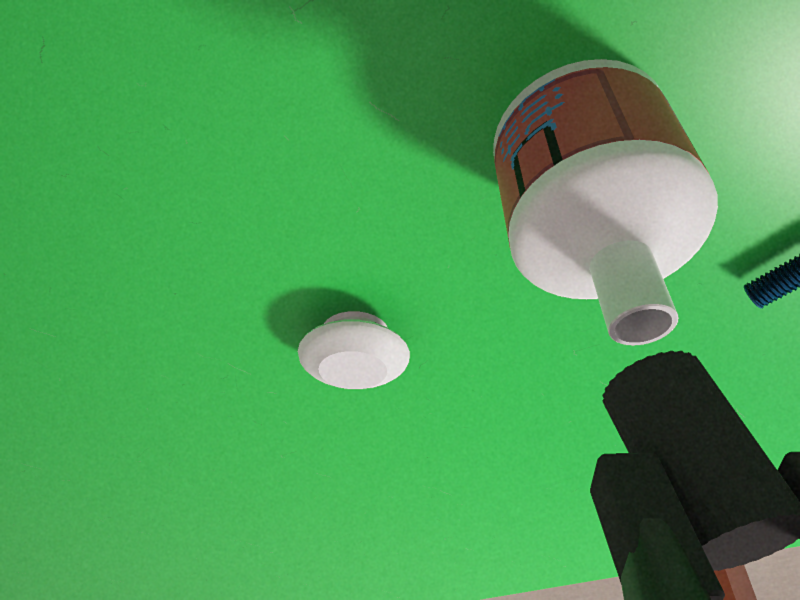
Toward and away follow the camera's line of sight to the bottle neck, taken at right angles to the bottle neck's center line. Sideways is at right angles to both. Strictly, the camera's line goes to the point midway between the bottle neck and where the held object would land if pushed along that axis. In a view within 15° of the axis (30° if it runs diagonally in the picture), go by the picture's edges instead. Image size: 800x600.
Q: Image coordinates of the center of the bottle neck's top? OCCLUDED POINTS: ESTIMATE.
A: [643, 326]
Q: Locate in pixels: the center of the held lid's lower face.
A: [650, 384]
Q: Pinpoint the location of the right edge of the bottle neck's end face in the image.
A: [678, 316]
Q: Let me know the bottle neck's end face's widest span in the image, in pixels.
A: 71 px
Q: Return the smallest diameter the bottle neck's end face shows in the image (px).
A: 38 px
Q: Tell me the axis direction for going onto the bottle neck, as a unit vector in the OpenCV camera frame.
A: [0.00, -0.76, 0.65]
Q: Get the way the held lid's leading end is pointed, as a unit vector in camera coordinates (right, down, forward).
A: [-0.17, -0.68, 0.71]
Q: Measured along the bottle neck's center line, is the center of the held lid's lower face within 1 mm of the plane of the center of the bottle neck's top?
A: No
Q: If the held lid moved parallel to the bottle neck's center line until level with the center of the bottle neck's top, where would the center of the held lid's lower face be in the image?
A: [636, 339]
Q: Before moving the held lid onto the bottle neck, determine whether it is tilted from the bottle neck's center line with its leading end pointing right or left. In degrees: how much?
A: Left, 11°
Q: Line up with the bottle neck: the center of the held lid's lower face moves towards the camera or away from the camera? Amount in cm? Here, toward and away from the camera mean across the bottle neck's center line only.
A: Towards, 0.41 cm
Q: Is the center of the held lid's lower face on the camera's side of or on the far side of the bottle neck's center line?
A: Far side
